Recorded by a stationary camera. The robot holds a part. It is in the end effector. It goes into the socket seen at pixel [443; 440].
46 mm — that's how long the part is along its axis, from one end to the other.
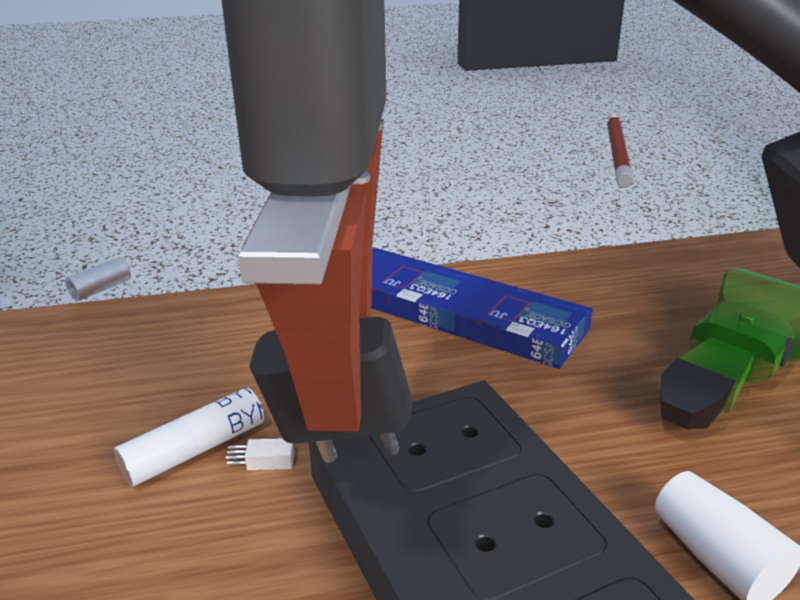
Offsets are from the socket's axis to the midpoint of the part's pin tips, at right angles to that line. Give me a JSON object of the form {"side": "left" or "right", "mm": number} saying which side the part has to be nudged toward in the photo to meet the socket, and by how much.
{"side": "right", "mm": 25.4}
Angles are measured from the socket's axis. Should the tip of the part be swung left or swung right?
It should be swung left.
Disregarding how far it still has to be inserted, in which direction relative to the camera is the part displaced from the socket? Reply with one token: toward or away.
toward
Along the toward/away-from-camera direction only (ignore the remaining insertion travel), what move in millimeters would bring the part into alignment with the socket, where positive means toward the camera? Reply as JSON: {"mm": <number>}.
{"mm": -15.5}
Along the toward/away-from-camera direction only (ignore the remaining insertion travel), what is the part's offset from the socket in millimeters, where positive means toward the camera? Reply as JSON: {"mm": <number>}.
{"mm": 15.5}
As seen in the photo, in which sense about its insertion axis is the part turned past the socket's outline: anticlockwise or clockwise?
clockwise
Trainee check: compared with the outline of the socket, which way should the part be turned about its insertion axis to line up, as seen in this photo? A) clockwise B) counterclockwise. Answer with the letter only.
B
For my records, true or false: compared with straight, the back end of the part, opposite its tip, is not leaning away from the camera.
True
